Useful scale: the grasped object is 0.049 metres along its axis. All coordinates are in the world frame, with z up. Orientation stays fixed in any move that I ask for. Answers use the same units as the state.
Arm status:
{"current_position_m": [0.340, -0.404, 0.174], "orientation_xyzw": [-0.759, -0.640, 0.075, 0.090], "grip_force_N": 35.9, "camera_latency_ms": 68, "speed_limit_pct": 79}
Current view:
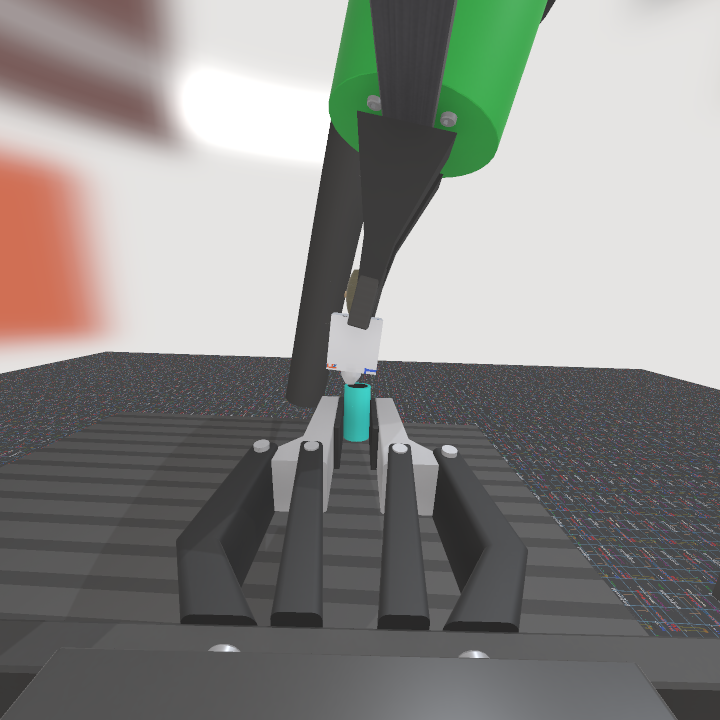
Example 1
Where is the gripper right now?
[0.340, -0.404, 0.174]
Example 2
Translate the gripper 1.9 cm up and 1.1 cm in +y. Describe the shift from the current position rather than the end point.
[0.000, 0.011, 0.019]
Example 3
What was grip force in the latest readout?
35.9 N
